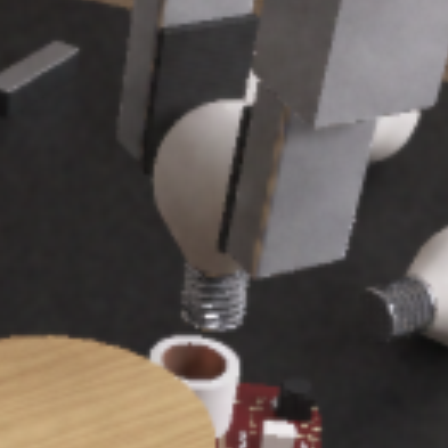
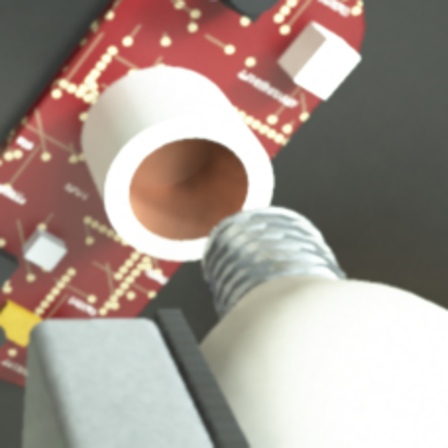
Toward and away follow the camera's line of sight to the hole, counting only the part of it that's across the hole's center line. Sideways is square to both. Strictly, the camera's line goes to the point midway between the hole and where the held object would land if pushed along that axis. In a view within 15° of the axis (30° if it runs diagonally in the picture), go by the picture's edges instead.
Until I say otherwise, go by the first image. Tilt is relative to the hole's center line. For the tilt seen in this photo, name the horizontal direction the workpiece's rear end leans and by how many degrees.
Left, 3°
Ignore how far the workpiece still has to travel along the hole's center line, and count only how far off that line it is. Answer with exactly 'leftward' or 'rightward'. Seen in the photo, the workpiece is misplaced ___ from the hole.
rightward
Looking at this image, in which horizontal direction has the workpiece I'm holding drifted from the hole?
To the right.
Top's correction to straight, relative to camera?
4° toward the camera.
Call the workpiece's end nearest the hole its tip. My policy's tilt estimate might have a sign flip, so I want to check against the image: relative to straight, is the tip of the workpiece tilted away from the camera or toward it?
The tip is tilted toward the camera.
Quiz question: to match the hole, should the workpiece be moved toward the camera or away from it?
Away from it
